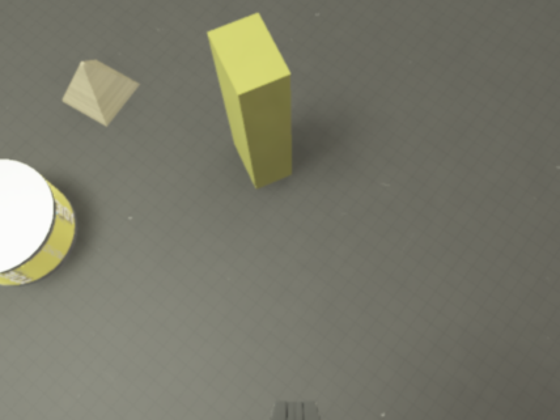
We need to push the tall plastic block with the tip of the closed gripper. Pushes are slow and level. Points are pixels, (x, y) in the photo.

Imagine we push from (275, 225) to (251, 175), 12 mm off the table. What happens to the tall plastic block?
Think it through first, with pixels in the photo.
In the photo, it goes mostly up.
The center of mass is at (257, 115). Projected to the push's height, it's at (261, 150).
The push's line passes left of the center of mass.
Pushing up, left of the center of mass, turns it clockwise.
Answer: It slides, and turns clockwise by about 20° (seen from above).
